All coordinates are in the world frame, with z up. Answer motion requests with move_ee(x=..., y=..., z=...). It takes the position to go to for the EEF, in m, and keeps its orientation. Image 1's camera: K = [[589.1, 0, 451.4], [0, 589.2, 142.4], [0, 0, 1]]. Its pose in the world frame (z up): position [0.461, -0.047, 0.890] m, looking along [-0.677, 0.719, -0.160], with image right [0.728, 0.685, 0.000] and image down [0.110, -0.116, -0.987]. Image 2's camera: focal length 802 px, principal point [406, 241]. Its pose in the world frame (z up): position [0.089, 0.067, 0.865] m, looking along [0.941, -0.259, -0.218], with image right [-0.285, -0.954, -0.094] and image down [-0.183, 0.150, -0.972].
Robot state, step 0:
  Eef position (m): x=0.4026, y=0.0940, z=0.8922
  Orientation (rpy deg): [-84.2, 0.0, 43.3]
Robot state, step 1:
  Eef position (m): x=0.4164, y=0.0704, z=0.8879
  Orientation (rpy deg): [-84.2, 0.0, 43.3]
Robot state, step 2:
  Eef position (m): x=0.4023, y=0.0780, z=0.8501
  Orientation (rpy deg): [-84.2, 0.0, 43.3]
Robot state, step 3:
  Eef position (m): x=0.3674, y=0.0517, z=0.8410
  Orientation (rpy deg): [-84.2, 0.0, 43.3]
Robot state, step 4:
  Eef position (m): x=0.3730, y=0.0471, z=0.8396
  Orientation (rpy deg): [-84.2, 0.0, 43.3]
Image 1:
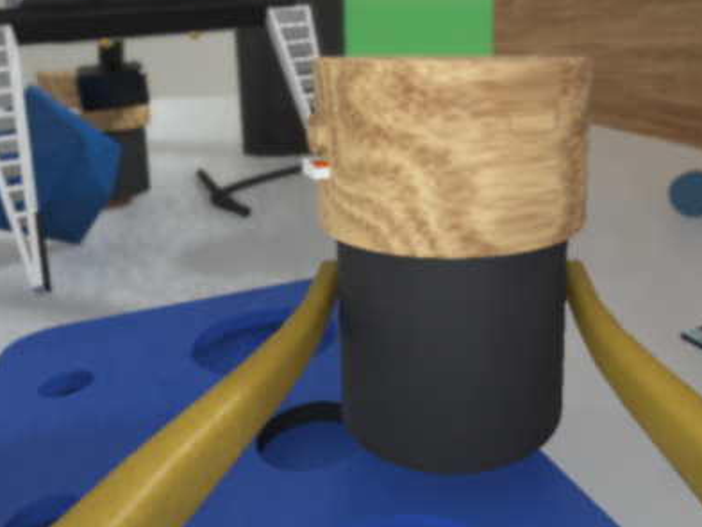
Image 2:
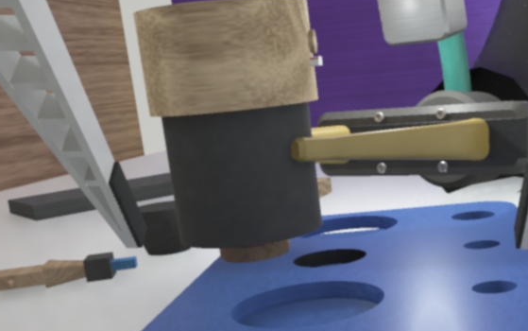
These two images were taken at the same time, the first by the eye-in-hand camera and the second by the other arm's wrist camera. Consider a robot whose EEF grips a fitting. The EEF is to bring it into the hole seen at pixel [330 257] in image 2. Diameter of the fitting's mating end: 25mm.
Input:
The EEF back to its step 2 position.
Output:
move_ee(x=0.4023, y=0.0780, z=0.8501)
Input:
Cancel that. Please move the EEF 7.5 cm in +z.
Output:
move_ee(x=0.3730, y=0.0471, z=0.9146)
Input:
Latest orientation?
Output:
[-84.2, 0.0, 43.3]
